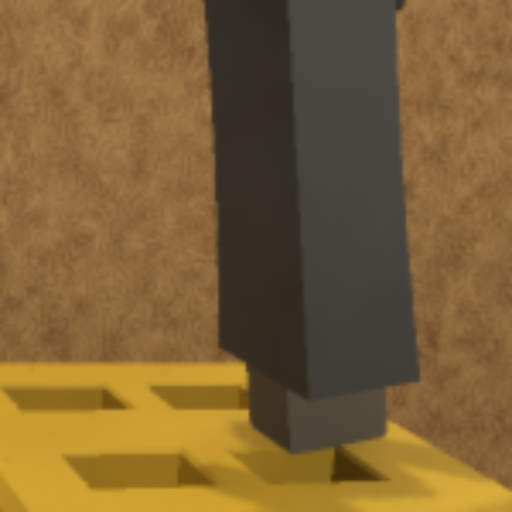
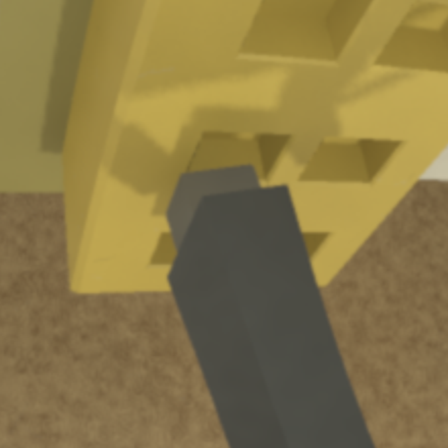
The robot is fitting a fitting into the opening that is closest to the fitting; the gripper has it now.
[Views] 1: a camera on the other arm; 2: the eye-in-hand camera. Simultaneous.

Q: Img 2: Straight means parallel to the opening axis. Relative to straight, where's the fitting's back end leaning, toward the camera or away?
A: It's leaning away from the camera.
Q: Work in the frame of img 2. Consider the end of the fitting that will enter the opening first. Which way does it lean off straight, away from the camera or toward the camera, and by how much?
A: Toward the camera, 3°
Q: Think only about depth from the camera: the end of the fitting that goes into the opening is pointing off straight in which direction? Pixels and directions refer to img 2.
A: Toward the camera
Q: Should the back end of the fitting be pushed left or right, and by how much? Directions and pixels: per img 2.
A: Left, 9°
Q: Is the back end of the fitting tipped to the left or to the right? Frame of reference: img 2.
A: right
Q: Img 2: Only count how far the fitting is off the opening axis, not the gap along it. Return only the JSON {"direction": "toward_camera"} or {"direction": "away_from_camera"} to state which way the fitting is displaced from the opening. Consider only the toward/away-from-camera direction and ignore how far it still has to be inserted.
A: {"direction": "away_from_camera"}
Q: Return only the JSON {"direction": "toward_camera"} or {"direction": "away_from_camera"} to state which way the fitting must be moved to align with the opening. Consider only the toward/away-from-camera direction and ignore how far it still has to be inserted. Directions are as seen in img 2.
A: {"direction": "toward_camera"}
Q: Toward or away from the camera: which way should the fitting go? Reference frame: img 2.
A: Toward the camera
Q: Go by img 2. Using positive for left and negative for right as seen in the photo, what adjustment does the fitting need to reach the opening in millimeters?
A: -5.7 mm
